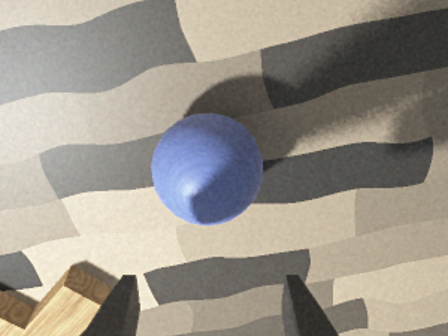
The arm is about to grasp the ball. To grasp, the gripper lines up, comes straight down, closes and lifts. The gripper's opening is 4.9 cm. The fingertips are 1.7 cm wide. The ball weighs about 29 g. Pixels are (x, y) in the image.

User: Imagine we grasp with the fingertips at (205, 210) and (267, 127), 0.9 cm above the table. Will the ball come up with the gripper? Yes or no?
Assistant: Yes
